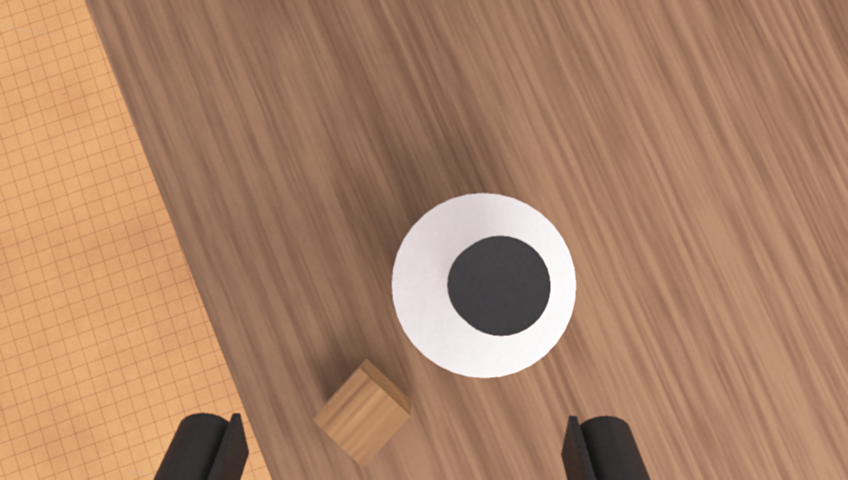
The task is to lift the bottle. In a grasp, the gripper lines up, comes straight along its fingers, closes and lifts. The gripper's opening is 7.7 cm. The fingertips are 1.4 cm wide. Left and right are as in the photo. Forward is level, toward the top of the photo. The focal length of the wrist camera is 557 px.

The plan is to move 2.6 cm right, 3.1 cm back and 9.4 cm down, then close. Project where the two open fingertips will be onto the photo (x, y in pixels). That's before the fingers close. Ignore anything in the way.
(380, 446) and (569, 447)

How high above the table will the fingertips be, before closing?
6.4 cm

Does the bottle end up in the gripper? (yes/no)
no

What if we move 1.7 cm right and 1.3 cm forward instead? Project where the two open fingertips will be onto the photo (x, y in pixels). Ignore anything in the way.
(315, 376) and (631, 378)

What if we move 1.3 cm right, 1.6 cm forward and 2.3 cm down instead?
(318, 352) and (588, 354)

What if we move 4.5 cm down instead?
(289, 394) and (528, 395)

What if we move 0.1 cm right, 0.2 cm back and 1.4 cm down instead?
(264, 424) and (553, 426)

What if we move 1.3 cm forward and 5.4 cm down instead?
(295, 348) and (521, 350)

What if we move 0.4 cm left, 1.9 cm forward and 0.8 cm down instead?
(243, 347) and (541, 350)

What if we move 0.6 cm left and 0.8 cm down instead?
(230, 424) and (531, 426)
